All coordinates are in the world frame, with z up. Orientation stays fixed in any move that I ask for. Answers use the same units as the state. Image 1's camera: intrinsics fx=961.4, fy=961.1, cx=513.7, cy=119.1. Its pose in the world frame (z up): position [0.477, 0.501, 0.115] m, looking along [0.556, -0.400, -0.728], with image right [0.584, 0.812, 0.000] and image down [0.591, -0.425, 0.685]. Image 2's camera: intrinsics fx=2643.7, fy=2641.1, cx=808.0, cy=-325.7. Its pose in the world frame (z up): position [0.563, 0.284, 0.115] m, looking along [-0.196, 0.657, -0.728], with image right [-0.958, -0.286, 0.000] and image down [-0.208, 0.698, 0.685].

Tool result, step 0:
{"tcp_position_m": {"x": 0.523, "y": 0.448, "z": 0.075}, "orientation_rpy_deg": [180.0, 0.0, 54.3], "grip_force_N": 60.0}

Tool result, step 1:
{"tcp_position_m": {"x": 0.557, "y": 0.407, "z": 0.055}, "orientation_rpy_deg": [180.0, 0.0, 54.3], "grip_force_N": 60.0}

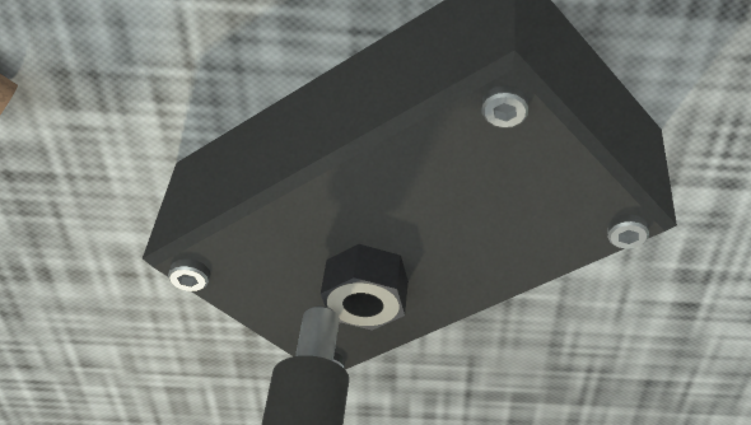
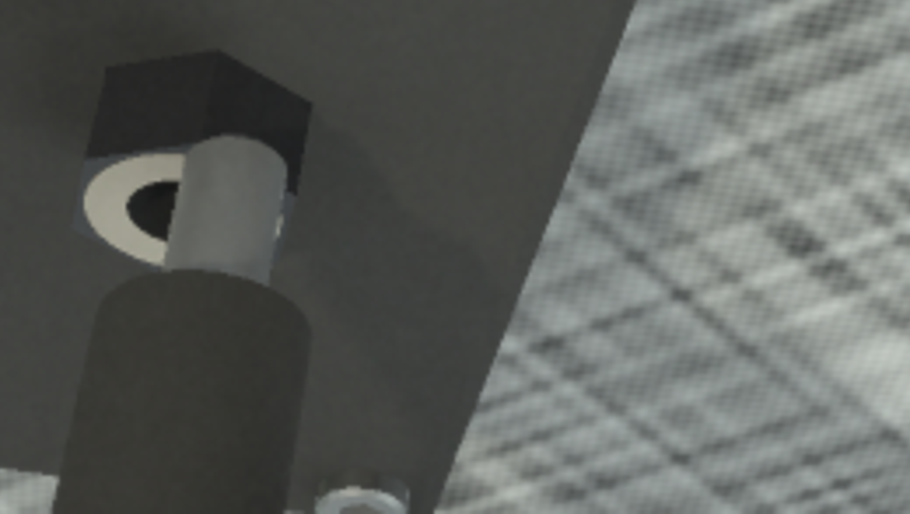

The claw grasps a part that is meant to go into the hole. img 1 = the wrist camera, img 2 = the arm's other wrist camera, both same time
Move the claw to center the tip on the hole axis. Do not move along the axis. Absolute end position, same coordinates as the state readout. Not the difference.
{"x": 0.559, "y": 0.413, "z": 0.055}

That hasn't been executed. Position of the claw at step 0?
{"x": 0.523, "y": 0.448, "z": 0.075}
